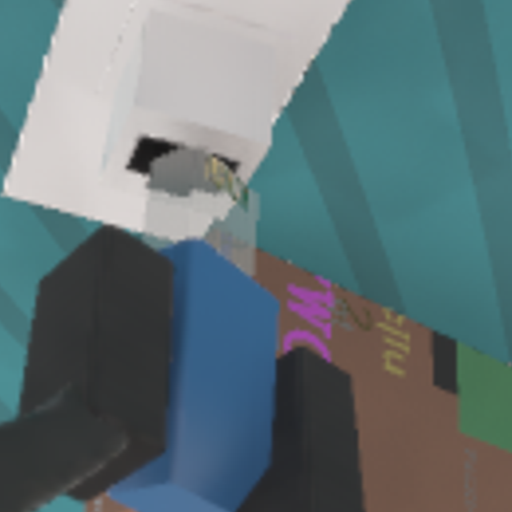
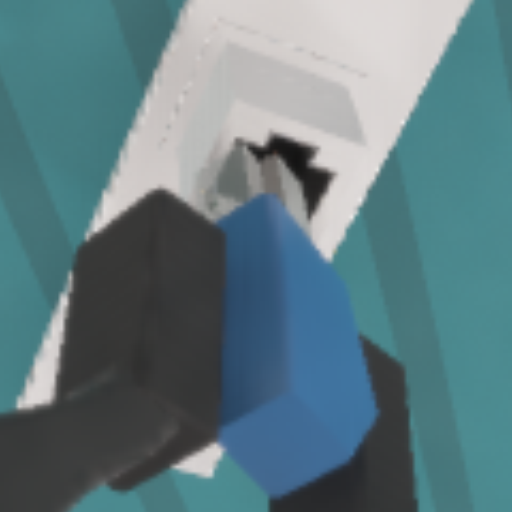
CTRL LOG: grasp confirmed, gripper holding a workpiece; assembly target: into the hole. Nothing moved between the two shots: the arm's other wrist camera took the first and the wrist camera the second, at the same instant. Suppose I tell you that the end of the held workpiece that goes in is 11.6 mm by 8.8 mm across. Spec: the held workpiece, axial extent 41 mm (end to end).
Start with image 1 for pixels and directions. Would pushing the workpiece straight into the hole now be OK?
Not yet. Twist the workpiece 32° counterclockwise, as seen from its tail end. Shift the workpiece 0.0031 m left and 0.0007 m away from the camera. Then guide it straight in.
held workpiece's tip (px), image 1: (206, 176)
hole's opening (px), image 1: (181, 165)
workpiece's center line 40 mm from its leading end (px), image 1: (172, 500)
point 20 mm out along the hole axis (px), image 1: (163, 309)
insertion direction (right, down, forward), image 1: [0.09, -0.81, 0.58]
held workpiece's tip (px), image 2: (247, 193)
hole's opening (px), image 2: (273, 182)
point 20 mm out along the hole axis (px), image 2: (292, 285)
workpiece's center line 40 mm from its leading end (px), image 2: (281, 441)
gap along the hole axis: 0.0018 m
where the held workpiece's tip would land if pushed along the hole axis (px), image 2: (245, 185)
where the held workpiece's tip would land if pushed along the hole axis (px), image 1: (207, 164)
